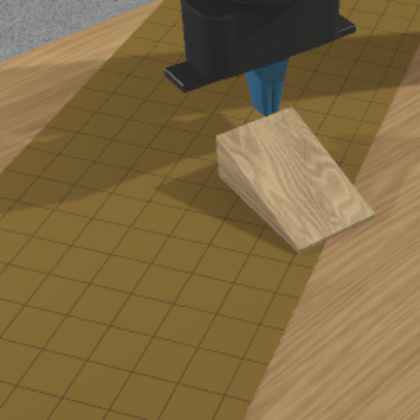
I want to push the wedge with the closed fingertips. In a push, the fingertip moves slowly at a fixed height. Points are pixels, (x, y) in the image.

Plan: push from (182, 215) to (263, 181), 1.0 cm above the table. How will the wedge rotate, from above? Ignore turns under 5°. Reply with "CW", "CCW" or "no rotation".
no rotation
